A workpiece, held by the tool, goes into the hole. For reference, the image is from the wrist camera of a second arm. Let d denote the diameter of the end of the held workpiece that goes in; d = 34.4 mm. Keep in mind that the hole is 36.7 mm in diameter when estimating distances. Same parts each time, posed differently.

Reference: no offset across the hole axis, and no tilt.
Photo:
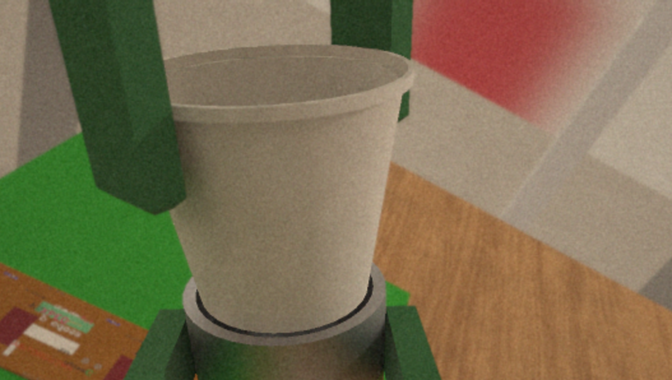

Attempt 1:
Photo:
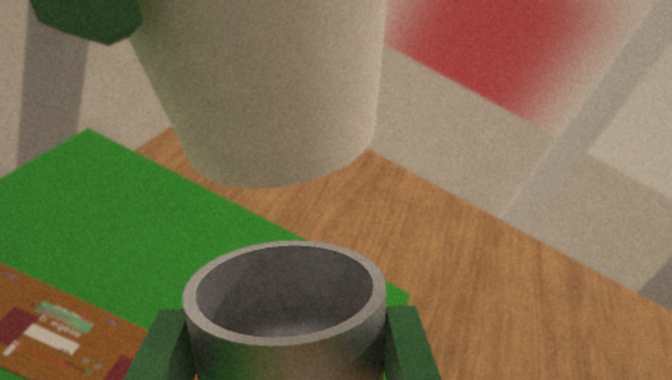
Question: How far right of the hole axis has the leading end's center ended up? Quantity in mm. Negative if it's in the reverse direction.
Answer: 2
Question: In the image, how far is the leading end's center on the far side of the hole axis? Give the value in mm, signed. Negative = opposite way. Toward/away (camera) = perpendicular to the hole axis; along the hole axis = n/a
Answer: 2
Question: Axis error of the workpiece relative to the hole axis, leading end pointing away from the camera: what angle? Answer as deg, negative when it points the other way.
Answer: 10
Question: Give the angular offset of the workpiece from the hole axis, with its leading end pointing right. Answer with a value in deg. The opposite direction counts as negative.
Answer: 6
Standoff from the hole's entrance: 30 mm

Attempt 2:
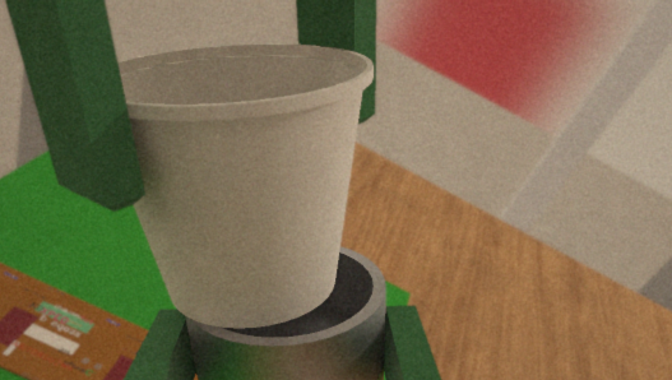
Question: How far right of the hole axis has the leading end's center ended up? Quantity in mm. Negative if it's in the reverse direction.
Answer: -6
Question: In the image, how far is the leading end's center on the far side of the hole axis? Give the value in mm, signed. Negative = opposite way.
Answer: 3
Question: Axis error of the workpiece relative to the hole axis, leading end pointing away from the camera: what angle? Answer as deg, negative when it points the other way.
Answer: 0
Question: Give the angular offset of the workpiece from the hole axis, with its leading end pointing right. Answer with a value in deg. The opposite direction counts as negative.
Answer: 0
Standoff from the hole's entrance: 0 mm

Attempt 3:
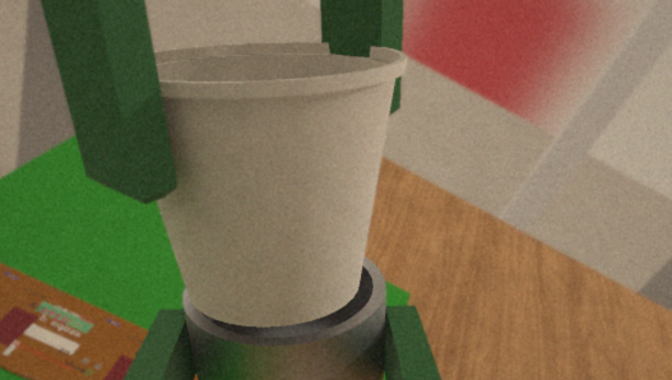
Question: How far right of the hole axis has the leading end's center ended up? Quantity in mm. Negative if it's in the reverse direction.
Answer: -2
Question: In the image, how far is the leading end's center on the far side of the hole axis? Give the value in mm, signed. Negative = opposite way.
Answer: -2
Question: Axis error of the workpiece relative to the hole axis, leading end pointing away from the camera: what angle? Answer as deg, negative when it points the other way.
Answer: -3
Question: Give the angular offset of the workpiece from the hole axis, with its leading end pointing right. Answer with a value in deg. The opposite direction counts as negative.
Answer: -1
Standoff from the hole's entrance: 2 mm

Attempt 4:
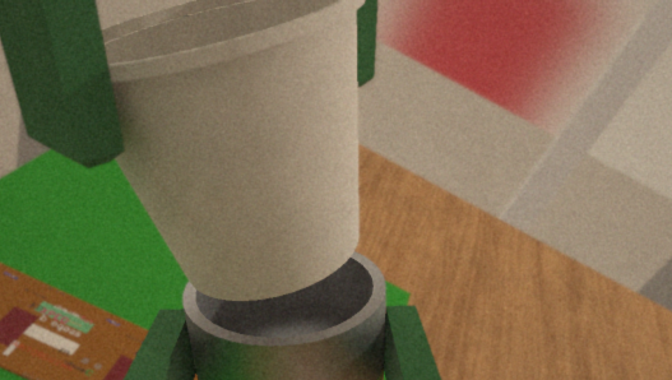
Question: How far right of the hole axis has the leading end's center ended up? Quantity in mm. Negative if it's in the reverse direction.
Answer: -2
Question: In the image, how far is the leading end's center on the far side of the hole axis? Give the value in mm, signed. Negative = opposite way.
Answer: -2
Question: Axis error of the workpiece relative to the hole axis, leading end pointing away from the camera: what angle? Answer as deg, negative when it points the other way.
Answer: 2
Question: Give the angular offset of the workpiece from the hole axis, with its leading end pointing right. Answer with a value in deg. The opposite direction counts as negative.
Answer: 9
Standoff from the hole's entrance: 10 mm

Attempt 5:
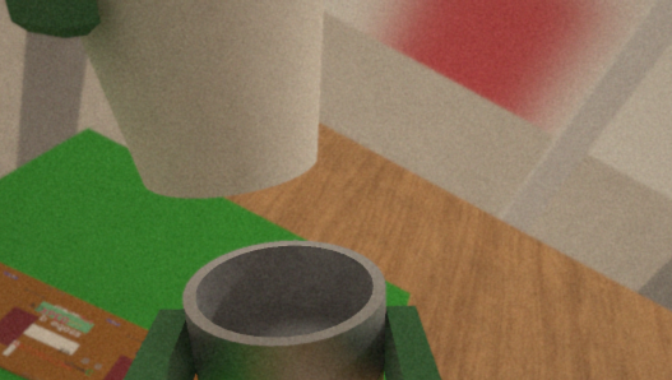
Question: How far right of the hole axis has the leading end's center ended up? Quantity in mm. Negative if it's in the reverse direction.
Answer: -8
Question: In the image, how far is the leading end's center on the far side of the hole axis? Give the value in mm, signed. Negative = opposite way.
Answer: 10
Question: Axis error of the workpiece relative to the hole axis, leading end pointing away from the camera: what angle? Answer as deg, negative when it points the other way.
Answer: -2
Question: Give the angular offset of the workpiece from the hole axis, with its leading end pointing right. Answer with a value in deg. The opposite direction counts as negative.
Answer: 3
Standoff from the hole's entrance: 23 mm

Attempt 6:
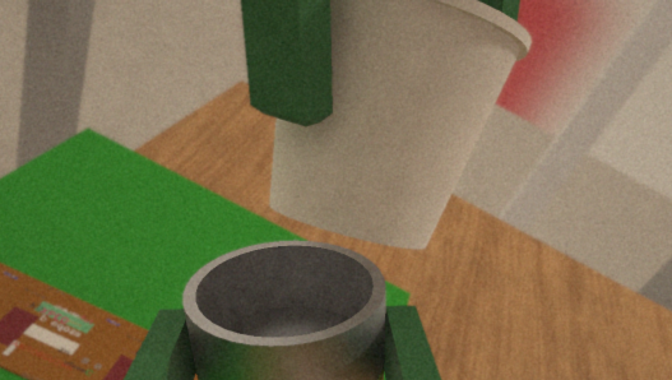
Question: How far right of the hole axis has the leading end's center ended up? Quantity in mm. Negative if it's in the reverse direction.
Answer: 14
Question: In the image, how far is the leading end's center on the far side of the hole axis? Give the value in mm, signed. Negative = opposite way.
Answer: 10
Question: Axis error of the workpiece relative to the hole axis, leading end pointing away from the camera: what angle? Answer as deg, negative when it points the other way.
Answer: -17
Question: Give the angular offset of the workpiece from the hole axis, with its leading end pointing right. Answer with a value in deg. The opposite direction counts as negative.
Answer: -17
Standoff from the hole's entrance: 9 mm
